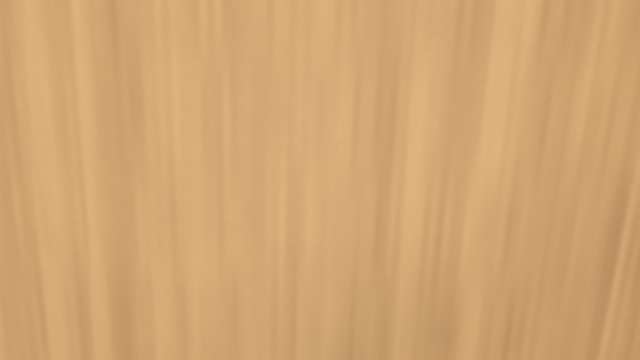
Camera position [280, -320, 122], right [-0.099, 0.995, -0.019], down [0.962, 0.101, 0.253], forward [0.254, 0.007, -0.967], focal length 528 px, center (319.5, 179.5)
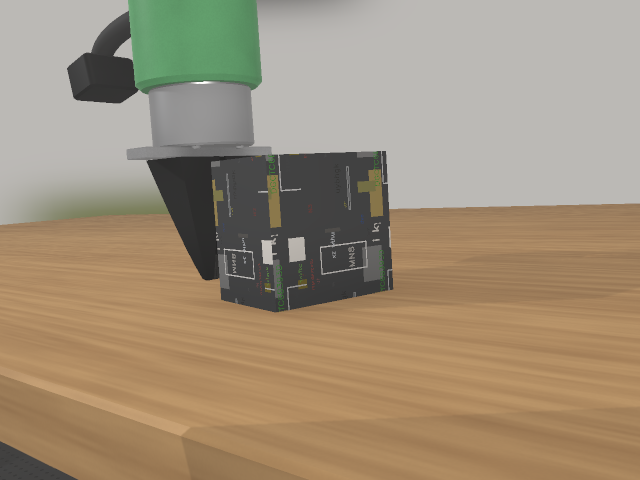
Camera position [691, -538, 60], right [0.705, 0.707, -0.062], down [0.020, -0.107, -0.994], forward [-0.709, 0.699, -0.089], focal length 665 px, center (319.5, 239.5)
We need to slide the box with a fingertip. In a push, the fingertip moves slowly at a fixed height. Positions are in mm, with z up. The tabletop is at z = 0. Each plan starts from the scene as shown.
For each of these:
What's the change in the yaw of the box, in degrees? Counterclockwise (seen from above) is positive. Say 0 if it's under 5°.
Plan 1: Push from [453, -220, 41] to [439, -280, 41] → 0
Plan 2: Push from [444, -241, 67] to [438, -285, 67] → 0
